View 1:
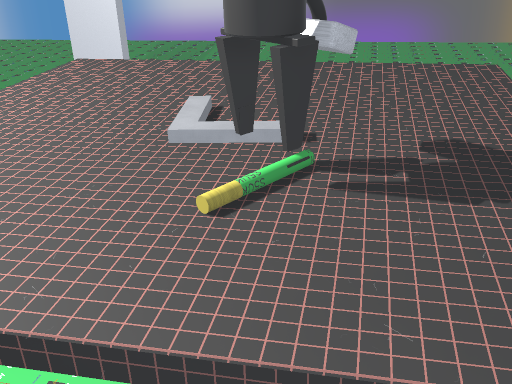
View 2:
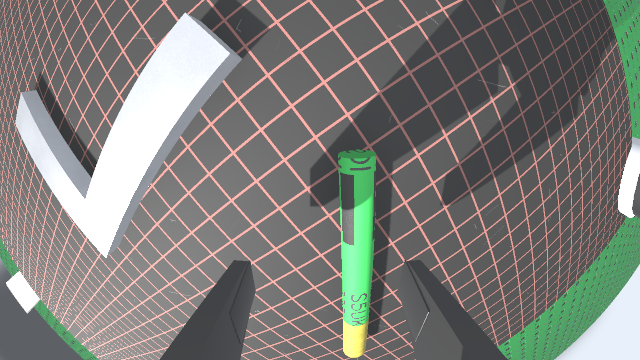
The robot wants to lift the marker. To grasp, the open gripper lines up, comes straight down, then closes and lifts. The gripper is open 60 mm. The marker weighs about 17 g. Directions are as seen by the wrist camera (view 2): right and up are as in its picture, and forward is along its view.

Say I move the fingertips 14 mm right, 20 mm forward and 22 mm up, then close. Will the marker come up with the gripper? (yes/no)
yes

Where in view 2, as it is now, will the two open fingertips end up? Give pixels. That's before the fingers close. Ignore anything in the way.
(292, 216) and (418, 215)

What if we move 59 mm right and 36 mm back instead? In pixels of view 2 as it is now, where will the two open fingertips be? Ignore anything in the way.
(433, 319) and (559, 282)

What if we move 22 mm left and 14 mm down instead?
(209, 301) and (347, 309)

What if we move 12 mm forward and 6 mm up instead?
(259, 254) and (393, 254)
